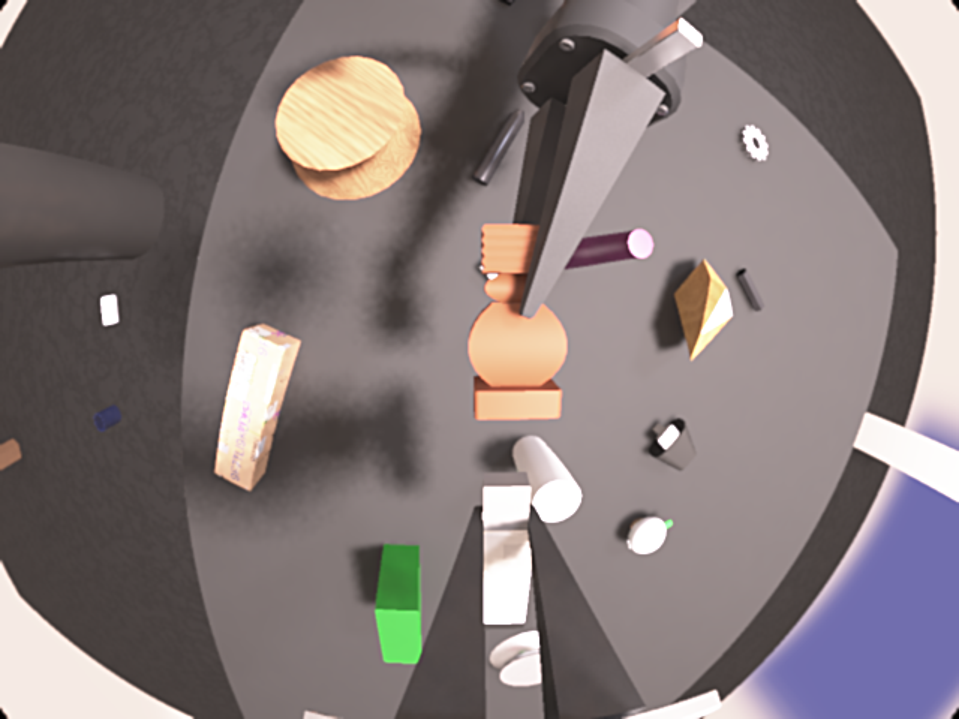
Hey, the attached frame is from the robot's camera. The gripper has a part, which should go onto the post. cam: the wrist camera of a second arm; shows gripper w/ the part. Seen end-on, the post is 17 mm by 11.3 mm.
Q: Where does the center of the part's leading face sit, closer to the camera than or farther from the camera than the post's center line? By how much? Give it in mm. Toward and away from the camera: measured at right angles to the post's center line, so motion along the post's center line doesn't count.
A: 0 mm
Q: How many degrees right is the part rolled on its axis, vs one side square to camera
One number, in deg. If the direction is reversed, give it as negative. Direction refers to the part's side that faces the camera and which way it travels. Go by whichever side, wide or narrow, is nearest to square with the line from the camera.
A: 7
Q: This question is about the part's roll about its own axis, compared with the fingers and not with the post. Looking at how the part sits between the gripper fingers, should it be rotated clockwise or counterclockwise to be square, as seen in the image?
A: Counterclockwise
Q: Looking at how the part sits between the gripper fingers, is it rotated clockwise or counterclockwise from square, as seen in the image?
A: Clockwise
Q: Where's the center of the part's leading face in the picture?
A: (514, 408)
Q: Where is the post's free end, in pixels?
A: (506, 479)
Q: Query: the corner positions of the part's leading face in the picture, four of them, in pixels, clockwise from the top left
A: (473, 399), (546, 398), (560, 418), (474, 420)
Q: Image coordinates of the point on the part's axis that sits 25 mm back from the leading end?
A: (515, 337)
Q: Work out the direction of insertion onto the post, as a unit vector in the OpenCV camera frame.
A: [0.00, 0.98, 0.20]
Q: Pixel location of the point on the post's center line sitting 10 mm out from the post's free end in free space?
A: (506, 456)
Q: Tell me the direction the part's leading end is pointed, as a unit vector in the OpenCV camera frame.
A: [0.00, 0.98, 0.18]
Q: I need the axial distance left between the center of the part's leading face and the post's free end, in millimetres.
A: 29
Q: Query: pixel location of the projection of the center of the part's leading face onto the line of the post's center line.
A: (508, 408)
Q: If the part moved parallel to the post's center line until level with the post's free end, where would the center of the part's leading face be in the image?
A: (511, 480)
